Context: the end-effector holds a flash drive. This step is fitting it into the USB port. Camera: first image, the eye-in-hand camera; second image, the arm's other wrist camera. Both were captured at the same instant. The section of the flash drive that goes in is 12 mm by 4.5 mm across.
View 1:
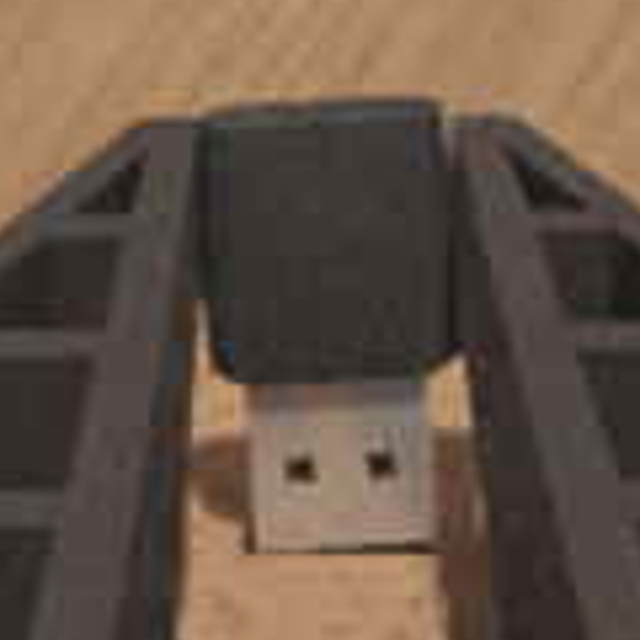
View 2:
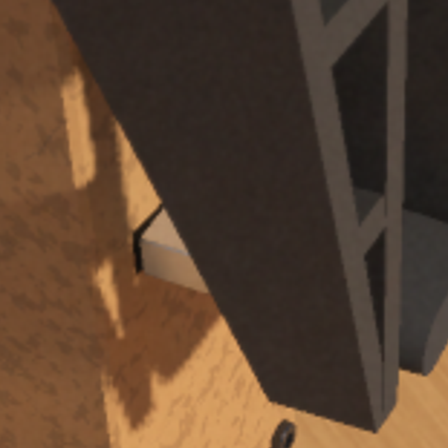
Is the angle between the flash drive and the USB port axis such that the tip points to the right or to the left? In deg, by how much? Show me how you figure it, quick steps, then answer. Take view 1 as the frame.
Tip at (345, 536)
20 mm back along its center line: (327, 247)
If it were straight, that would be at (344, 246)
The difference has a component of 16.2 px to the left
At about 15.3 px/mm, that's 16.2 / 15.3 = 1.1 mm
Its back end leans asin(1.1 / 20) = 3° that way, so its tip points to the right
Answer: 3° right
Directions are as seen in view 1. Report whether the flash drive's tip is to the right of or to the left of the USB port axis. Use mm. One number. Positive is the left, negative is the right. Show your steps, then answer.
Tip at (345, 536), USB port at (338, 539)
Gap along the axis ≈ 0.5 mm
Pushed straight in, it lands at (345, 542)
Its miss has a component of 7.2 px to the right
Scale that way ≈ 14.94 px/mm
Offset = 7.2 / 14.94 = 0.5 mm
Answer: -0.5
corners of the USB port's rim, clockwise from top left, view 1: (246, 523), (432, 524), (433, 555), (241, 554)
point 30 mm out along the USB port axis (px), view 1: (335, 101)
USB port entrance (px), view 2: (169, 218)
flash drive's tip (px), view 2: (170, 217)
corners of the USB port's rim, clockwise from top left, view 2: (201, 160), (203, 203), (136, 276), (131, 234)
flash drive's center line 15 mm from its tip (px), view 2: (313, 262)
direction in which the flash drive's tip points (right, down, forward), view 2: [-0.92, -0.32, 0.23]
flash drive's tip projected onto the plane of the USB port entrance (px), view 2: (166, 216)
